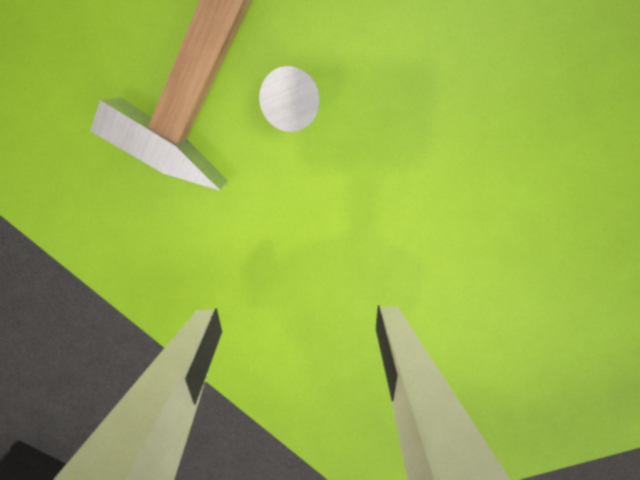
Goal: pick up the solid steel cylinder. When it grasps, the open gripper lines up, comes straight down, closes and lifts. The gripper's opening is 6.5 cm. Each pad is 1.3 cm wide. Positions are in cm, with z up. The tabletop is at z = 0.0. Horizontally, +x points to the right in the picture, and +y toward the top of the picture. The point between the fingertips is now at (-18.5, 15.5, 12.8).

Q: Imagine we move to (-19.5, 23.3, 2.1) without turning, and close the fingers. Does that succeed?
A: Yes.

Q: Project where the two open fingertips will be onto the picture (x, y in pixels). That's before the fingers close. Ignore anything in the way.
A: (232, 95) and (340, 92)

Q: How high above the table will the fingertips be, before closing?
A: 2.1 cm
